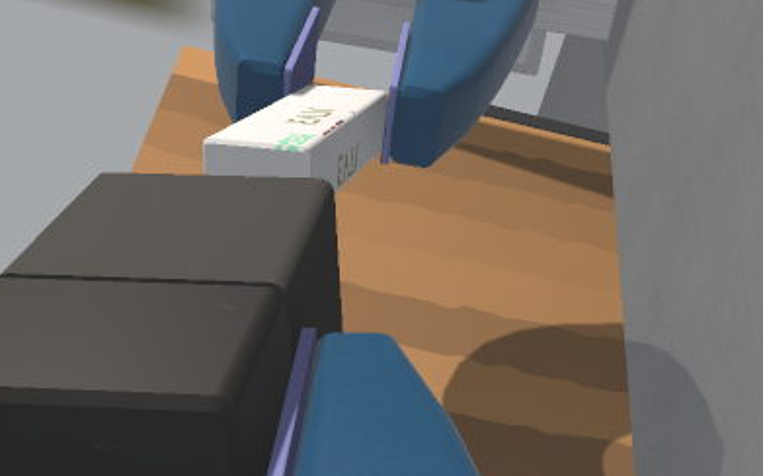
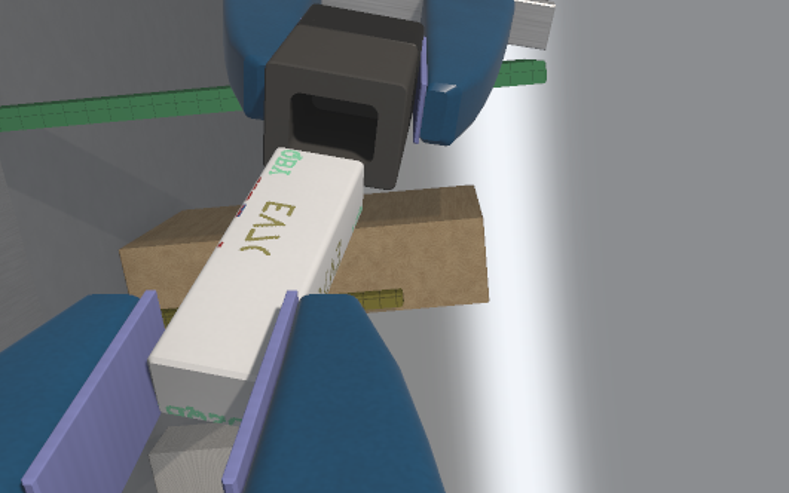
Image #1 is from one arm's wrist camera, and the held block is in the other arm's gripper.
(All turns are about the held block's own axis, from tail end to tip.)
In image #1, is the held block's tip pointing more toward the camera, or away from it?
toward
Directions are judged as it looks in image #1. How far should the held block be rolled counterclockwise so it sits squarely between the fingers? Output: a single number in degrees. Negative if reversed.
-6
